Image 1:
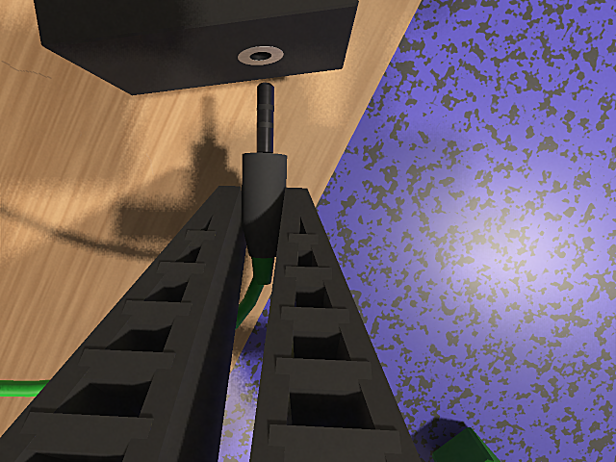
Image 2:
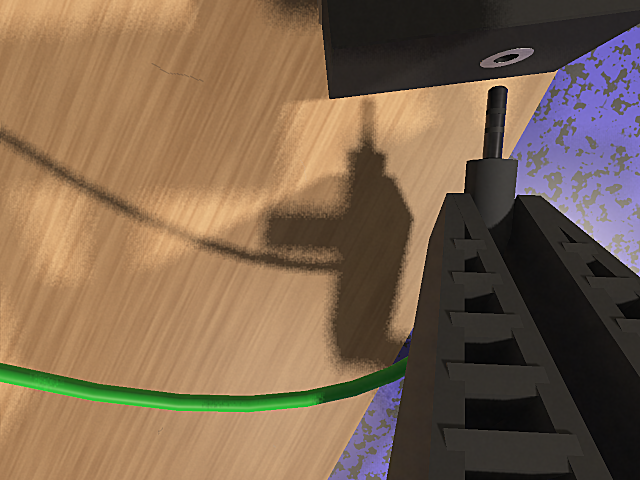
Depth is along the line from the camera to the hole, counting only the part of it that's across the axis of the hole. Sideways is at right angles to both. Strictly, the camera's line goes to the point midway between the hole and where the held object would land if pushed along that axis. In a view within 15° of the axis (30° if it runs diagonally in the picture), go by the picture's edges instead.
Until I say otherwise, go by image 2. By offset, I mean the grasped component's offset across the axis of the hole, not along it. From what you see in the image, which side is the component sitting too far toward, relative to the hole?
The left

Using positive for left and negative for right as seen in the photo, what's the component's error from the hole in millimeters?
+2 mm

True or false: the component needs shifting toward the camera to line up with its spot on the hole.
True

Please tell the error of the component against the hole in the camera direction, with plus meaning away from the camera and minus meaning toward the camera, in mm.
+3 mm

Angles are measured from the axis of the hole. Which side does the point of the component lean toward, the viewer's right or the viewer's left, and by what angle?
The viewer's right, 7°

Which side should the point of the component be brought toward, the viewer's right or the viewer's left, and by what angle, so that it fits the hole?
The viewer's left, 7°
